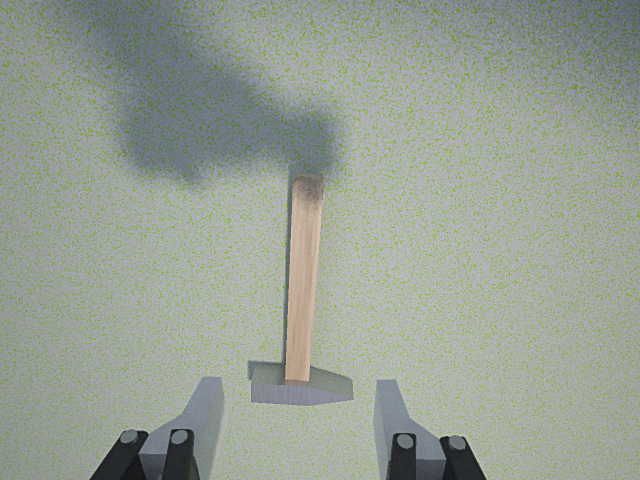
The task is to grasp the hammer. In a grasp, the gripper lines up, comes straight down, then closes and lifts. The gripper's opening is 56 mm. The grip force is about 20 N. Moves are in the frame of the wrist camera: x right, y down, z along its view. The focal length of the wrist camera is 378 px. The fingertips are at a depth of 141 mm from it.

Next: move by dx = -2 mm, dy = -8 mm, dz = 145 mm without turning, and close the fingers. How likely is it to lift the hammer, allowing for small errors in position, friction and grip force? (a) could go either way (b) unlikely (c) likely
c
